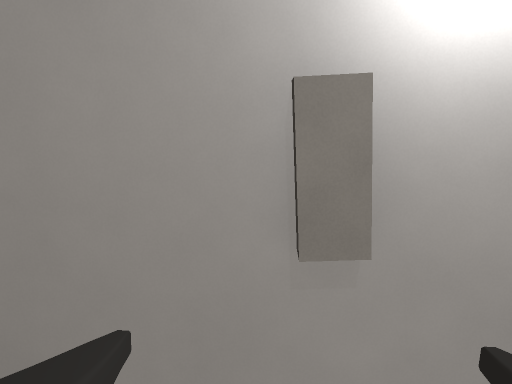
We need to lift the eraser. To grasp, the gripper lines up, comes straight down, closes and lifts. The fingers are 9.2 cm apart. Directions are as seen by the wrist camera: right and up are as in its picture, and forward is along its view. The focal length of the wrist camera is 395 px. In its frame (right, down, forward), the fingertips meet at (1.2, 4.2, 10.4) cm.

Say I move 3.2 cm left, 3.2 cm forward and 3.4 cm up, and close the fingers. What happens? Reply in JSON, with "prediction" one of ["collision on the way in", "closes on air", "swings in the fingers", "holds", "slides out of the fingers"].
{"prediction": "collision on the way in"}
